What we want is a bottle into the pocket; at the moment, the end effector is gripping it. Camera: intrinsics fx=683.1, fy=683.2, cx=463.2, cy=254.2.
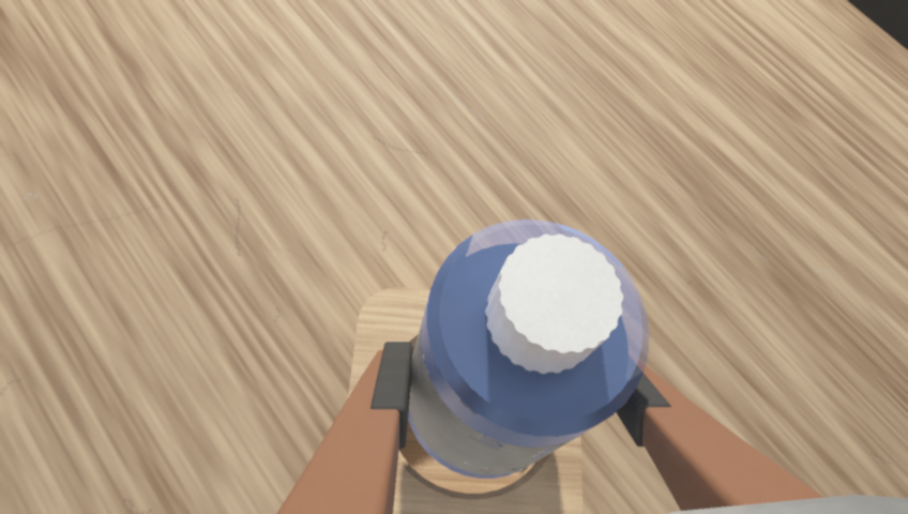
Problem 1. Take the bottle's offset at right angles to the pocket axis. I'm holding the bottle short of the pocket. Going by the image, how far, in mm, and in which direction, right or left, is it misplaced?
1.7 mm, right

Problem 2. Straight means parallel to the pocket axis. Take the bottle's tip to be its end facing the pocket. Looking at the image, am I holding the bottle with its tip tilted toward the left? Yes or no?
Yes

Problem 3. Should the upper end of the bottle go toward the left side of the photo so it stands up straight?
Yes

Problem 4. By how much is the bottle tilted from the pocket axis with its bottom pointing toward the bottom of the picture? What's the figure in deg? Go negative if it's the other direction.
-1

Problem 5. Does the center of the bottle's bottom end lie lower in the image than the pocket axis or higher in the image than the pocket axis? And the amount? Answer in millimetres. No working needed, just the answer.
Lower, 0.4 mm
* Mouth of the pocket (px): (472, 403)
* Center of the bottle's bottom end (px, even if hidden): (482, 398)
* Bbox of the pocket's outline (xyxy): [387, 324, 554, 492]
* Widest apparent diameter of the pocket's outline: 170 px
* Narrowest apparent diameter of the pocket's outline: 165 px
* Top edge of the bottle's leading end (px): (482, 331)
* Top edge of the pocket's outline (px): (471, 324)
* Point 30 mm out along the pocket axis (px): (488, 372)
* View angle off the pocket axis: 15 degrees
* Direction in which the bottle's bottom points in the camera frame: [-0.14, 0.41, 0.90]

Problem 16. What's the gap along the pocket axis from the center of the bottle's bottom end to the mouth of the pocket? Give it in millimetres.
Hard to tell from nearly end-on: about 4 to 23 mm. A side view would settle it.
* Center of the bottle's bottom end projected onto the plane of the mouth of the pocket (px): (478, 405)
